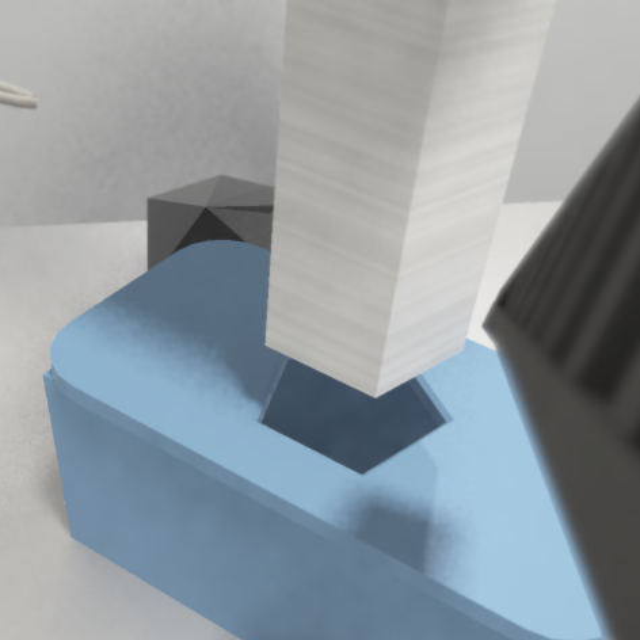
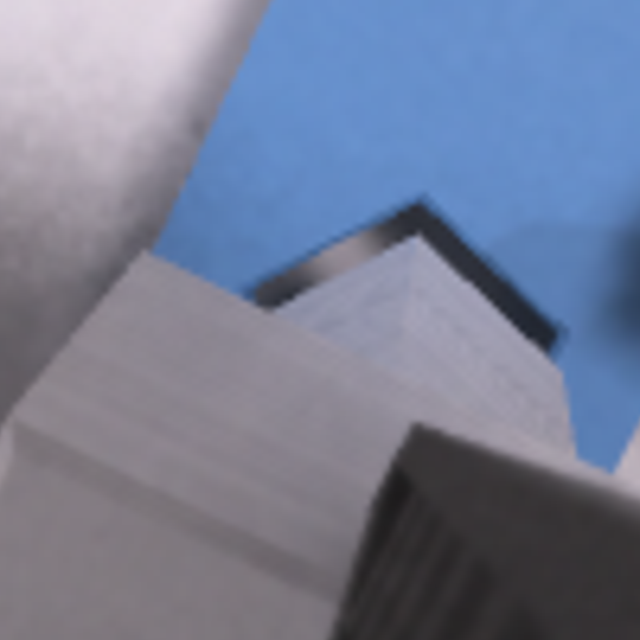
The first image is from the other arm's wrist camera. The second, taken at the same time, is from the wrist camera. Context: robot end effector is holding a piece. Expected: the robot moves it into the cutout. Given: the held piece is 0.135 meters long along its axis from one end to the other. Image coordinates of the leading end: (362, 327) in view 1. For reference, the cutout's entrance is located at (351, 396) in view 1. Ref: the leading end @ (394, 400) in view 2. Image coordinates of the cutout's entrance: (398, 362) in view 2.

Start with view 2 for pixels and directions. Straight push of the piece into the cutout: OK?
Yes. It's lined up and straight, so guide it straight in.
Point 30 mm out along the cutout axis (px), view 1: (371, 268)
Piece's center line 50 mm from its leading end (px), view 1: (407, 49)
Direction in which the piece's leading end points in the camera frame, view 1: [-0.14, 0.75, 0.65]
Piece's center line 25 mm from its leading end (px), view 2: (384, 465)
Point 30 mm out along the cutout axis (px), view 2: (388, 432)
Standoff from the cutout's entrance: 17 mm
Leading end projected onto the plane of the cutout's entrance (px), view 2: (399, 361)
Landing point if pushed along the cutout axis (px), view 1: (352, 397)

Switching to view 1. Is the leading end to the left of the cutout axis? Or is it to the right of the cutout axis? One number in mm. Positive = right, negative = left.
0

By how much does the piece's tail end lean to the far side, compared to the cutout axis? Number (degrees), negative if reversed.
0

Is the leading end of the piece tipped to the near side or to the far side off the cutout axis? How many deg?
0°
